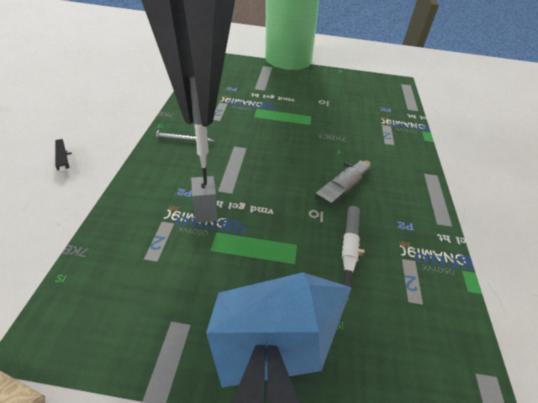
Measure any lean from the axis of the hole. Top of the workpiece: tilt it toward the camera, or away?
Toward
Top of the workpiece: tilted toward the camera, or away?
Away
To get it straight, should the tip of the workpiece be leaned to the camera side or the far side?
Lean it 13.6° to the far side.
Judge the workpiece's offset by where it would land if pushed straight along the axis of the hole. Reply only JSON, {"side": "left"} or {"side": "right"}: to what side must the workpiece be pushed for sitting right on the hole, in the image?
{"side": "left"}
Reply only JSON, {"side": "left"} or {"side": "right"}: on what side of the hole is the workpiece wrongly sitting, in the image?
{"side": "right"}
